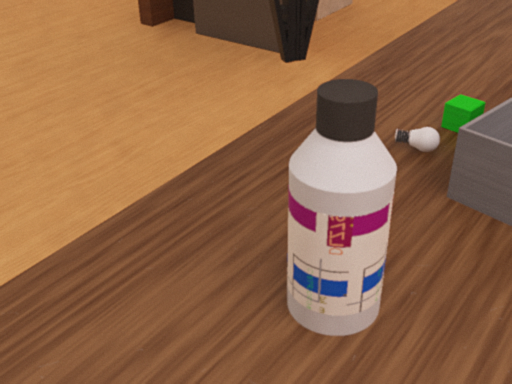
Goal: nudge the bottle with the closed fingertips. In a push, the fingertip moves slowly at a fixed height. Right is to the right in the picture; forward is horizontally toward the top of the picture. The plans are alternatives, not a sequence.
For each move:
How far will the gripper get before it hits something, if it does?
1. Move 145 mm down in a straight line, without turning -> About 120 mm
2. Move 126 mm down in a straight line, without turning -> About 120 mm
